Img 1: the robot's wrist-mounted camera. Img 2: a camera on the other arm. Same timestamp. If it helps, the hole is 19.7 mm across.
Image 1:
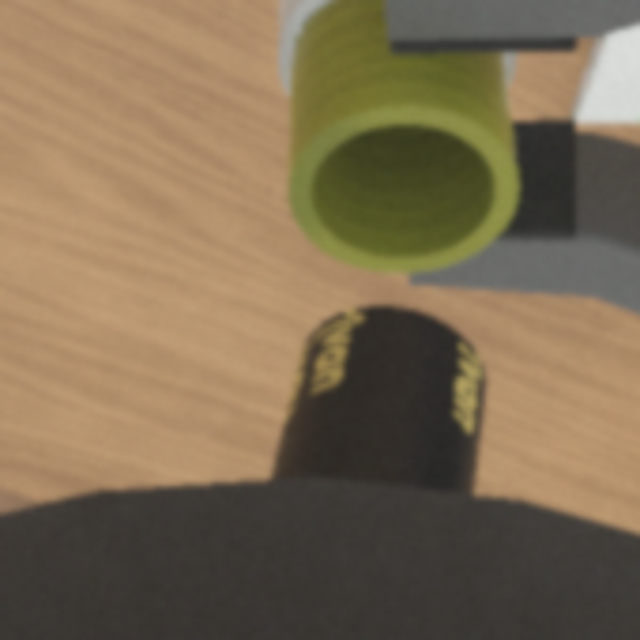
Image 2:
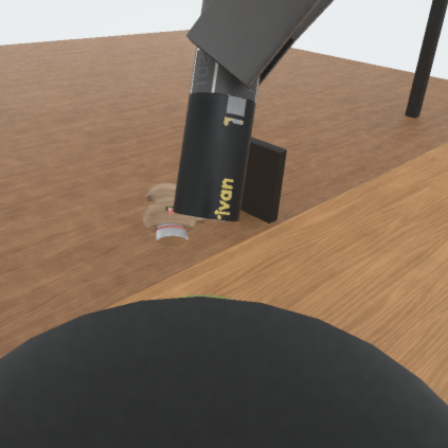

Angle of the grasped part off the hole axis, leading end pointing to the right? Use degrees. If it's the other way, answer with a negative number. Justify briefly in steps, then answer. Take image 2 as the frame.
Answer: Leading end at (205, 217)
30 mm back along its center line: (221, 107)
If it were straight, that would be at (207, 105)
The difference has a component of 14.6 px to the right
At about 3.74 px/mm, that's 14.6 / 3.74 = 3.9 mm
Its back end leans asin(3.9 / 30) = 7° that way, so its leading end points to the left
Answer: -7
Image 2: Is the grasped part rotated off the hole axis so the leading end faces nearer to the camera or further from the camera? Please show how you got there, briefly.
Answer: If it were straight, the grasped part would be seen about 79° from end-on
It's seen about 87° from end-on
Its back end leans 87 - 79 = 8° further from the camera, so its leading end points nearer to the camera
Answer: Nearer
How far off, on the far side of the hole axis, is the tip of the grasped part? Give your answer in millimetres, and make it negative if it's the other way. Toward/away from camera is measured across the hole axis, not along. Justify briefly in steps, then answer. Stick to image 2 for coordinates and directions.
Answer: Image 2: leading end at (205, 217), hole at (203, 309)
Image 1: leading end at (392, 375), hole at (403, 193)
Let g be the gap along the axis, d the offset away from image 2's camera, and s the offset to the right in image 2
s ≈ 0.3 mm
In image 2 it looks 24.6 mm out along the axis: 0.94 g + 0.35 d = 24.6
In image 1 it looks -1.8 mm across the axis (right is positive): -1.0 d - 0.03 s = -1.8
Solving: g = 25.5 mm, d = 1.8 mm
Answer: 1.8
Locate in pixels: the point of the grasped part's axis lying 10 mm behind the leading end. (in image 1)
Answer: (379, 448)
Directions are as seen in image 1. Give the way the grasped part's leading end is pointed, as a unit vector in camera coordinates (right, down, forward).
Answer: [0.16, -0.57, 0.81]
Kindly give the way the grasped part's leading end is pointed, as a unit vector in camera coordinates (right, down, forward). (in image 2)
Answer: [-0.14, 0.99, 0.02]
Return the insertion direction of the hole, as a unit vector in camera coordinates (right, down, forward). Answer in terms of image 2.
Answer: [-0.01, 0.99, 0.16]
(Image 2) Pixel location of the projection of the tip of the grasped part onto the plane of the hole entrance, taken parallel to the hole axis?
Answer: (204, 306)
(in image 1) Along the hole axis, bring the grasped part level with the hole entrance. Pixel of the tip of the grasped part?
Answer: (385, 192)
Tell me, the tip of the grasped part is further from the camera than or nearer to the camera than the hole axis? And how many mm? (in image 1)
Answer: 0.2 mm nearer
